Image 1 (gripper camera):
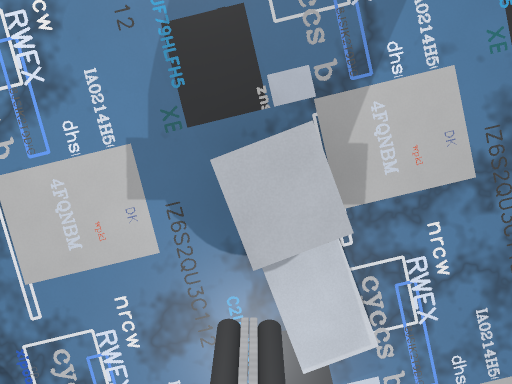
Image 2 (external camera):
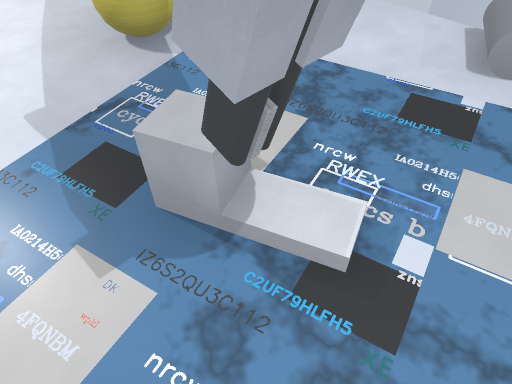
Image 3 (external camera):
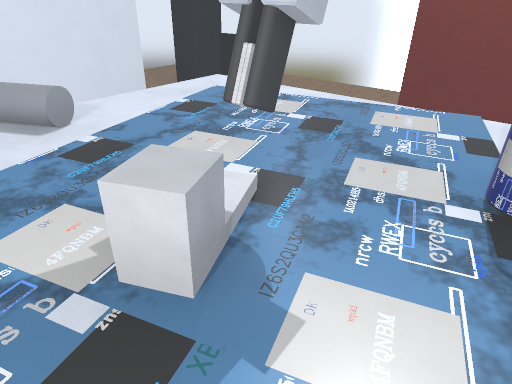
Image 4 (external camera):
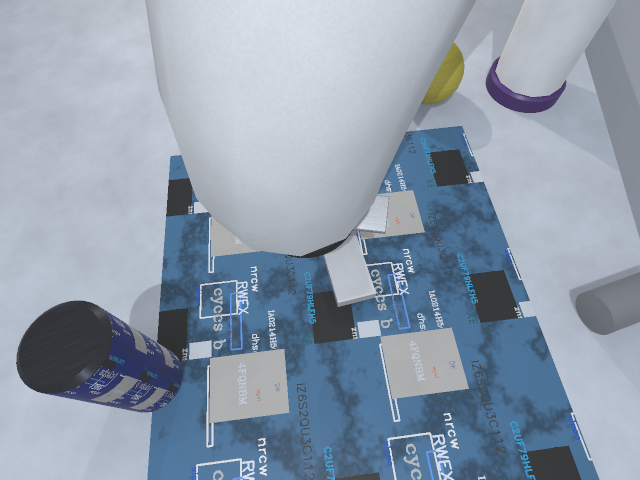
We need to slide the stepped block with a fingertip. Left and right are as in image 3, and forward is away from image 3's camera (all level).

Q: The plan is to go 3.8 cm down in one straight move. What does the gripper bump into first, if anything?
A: Nothing
